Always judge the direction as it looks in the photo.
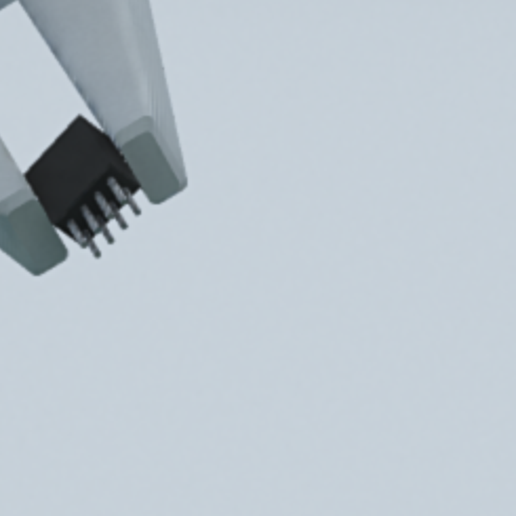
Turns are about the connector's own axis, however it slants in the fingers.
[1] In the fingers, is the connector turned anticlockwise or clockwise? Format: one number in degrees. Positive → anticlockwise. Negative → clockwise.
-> 20

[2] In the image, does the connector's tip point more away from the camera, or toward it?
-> toward
